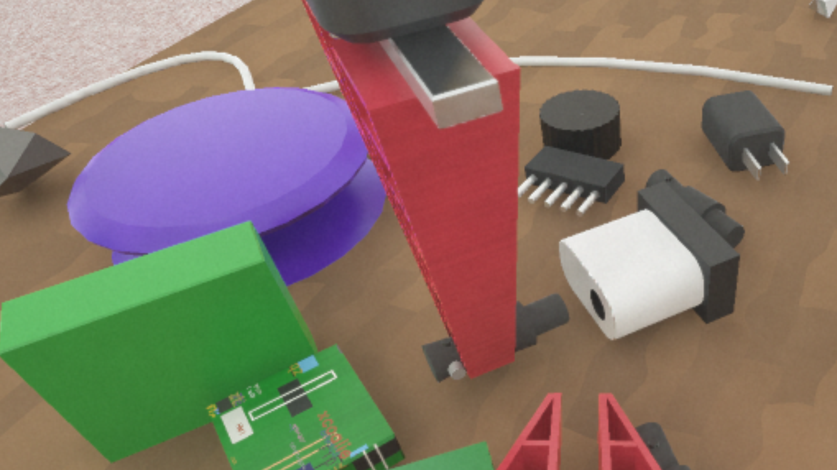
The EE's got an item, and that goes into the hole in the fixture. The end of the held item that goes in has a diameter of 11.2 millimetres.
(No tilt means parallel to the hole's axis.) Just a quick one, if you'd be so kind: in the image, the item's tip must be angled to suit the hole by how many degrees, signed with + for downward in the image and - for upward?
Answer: +2°
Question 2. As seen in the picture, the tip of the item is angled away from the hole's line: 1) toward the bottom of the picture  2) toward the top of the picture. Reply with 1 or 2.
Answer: 2
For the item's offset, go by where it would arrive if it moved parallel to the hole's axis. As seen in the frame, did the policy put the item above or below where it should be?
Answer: Above
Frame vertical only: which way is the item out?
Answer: Toward the top
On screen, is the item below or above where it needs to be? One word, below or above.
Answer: above
